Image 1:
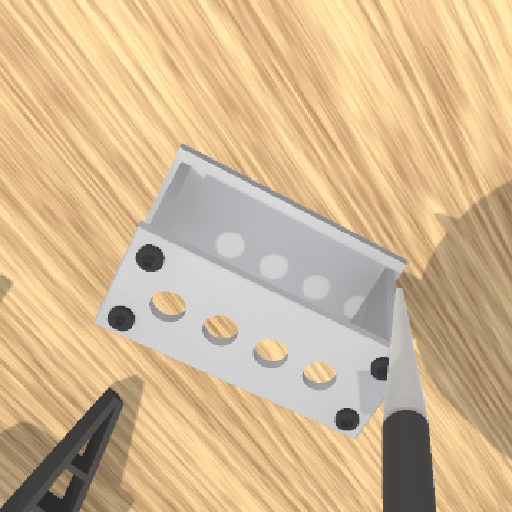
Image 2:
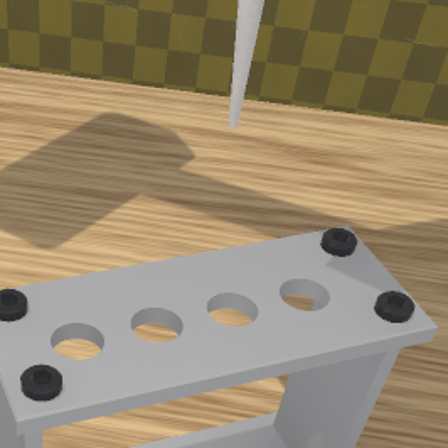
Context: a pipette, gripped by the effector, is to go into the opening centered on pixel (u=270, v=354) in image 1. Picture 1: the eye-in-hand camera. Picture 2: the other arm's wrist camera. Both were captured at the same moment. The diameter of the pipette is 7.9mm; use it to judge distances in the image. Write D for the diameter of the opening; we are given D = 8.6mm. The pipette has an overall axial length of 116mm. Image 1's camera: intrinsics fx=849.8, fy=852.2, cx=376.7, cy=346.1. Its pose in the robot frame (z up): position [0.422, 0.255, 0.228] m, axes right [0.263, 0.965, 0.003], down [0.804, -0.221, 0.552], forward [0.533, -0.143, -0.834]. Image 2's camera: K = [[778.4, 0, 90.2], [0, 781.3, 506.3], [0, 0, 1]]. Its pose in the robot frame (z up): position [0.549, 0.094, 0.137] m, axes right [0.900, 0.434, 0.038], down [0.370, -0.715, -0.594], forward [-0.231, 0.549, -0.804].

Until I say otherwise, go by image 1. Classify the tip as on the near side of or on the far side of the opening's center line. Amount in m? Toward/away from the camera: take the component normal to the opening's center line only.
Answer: 0.027 m to the near side
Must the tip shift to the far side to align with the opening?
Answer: yes
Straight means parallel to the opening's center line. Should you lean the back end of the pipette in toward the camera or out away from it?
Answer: away
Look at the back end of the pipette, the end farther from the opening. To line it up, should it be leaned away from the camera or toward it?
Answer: Away
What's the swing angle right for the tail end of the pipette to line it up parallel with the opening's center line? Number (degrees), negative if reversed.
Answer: 0
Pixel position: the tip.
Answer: (399, 290)
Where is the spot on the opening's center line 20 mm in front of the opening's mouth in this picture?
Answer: (261, 403)
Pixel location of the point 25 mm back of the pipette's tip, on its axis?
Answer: (402, 349)
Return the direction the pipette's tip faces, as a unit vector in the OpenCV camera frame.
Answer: [0.00, -0.52, 0.86]
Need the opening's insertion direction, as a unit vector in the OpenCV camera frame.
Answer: [0.00, -0.55, 0.83]
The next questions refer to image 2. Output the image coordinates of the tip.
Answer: (232, 125)
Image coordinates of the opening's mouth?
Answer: (232, 309)
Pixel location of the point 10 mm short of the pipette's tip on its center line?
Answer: (241, 68)
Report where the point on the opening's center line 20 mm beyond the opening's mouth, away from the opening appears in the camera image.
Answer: (257, 199)
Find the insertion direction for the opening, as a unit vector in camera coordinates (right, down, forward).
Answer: [-0.04, 0.59, 0.80]
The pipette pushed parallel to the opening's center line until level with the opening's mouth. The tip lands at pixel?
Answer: (223, 178)
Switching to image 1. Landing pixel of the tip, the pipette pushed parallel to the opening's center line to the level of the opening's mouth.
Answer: (398, 268)
